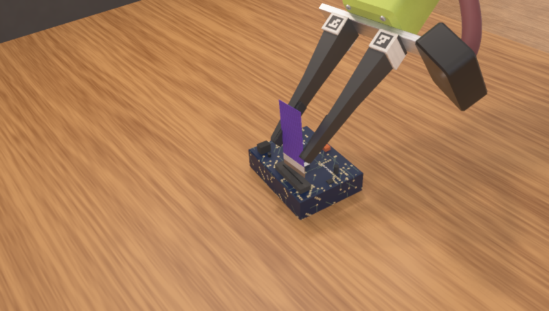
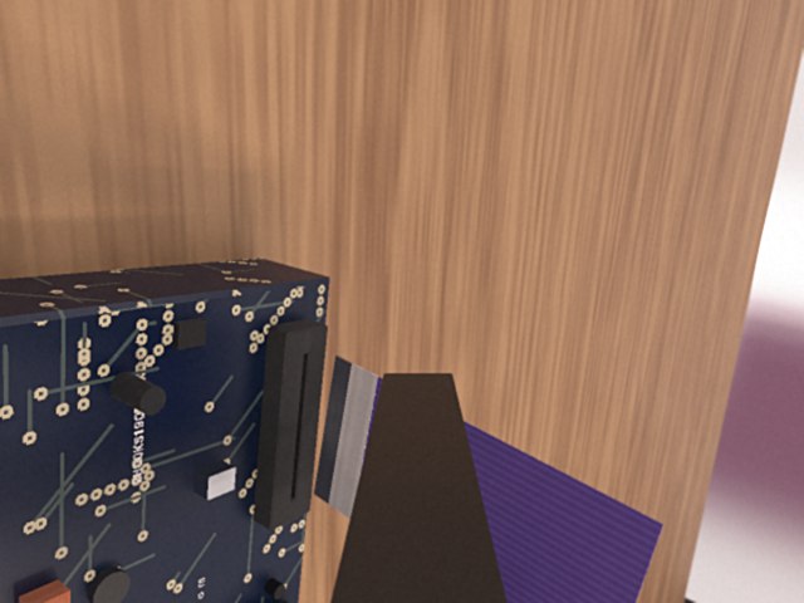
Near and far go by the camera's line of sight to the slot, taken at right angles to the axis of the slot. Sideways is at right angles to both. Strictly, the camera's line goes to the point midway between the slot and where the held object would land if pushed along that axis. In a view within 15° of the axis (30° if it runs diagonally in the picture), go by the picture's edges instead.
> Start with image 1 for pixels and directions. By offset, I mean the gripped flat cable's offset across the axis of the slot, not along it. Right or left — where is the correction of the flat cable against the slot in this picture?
Left

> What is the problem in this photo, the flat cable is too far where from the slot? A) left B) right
B

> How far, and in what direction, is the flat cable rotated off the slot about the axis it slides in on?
2.6 degrees counterclockwise

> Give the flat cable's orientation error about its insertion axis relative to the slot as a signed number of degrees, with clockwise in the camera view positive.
-2.6°

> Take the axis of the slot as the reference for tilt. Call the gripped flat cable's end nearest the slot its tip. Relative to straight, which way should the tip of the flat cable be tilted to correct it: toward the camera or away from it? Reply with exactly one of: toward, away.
away

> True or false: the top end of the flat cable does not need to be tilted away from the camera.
True

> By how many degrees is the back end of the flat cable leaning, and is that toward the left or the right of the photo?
2.2°, toward the left.

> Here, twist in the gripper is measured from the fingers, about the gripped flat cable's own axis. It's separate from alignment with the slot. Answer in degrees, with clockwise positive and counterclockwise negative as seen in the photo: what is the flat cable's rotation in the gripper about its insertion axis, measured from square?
+10.0°

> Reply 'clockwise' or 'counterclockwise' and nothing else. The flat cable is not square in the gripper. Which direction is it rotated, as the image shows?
clockwise

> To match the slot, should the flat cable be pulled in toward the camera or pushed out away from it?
Pushed out

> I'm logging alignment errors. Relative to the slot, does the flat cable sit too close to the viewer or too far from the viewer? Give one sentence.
It sits too close to the viewer.

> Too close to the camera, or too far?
Too close.
